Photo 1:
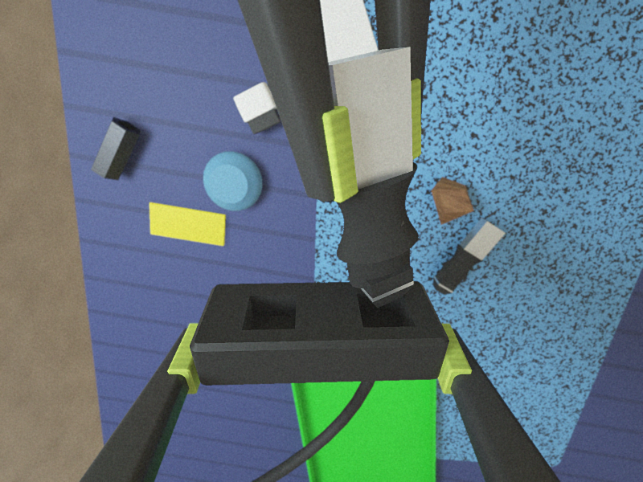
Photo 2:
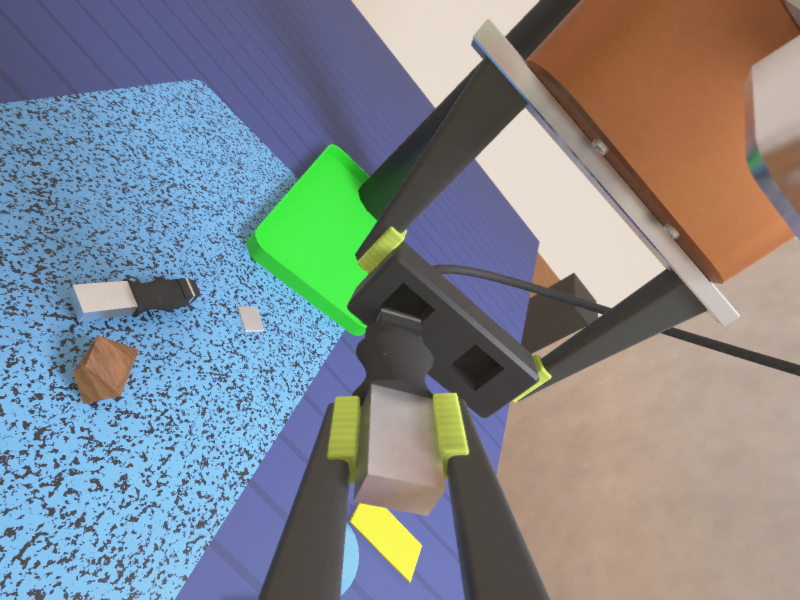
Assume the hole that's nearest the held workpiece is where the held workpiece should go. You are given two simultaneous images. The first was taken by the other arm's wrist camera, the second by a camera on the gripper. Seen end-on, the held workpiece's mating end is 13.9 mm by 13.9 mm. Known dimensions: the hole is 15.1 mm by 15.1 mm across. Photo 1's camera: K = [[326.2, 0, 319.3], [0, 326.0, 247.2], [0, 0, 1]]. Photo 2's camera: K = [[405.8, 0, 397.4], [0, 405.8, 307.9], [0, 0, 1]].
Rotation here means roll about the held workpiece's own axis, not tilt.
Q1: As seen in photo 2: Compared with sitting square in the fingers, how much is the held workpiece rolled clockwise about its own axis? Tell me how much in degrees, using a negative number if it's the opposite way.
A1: +21

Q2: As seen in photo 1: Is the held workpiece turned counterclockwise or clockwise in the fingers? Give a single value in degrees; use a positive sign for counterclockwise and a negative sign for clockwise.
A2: -21

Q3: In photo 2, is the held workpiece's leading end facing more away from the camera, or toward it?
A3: Away
